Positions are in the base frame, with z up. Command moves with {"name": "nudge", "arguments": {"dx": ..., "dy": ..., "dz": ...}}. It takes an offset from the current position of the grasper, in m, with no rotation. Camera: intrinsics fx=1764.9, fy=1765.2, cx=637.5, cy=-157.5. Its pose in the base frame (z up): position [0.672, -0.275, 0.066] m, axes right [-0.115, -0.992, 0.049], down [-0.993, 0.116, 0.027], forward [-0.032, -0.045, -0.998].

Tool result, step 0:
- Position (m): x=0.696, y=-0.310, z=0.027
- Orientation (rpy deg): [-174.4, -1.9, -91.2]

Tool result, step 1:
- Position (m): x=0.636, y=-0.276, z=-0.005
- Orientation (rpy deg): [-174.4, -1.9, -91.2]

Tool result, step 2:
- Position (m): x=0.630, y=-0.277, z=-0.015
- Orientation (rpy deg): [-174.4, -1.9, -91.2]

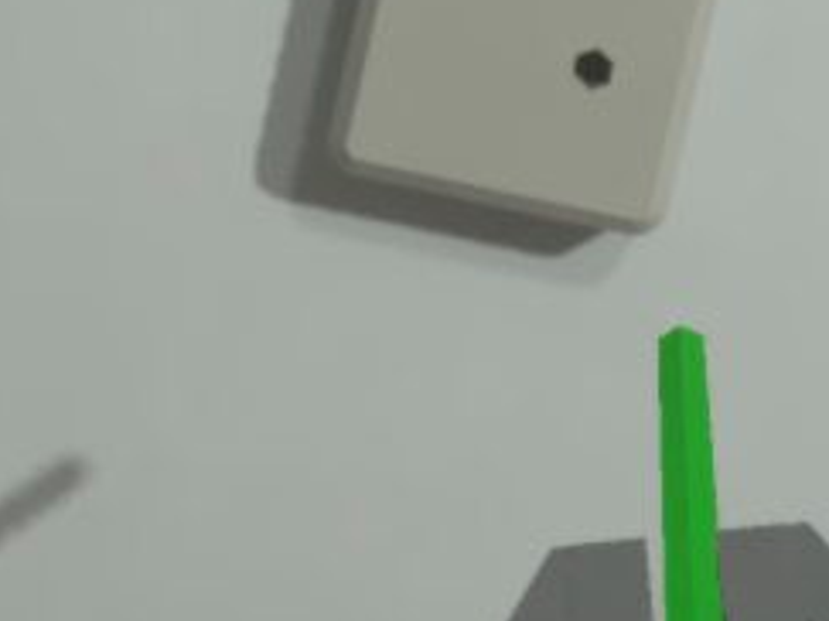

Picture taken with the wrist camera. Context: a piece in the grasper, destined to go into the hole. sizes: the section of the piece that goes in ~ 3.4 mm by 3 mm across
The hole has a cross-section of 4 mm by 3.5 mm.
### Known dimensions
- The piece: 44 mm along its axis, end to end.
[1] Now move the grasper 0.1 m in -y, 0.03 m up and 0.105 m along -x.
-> {"name": "nudge", "arguments": {"dx": -0.105, "dy": -0.100, "dz": 0.030}}
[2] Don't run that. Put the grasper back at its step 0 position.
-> {"name": "nudge", "arguments": {"dx": 0.066, "dy": -0.033, "dz": 0.042}}
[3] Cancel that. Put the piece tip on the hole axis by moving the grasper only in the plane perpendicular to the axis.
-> {"name": "nudge", "arguments": {"dx": 0.011, "dy": 0.003, "dz": 0.000}}
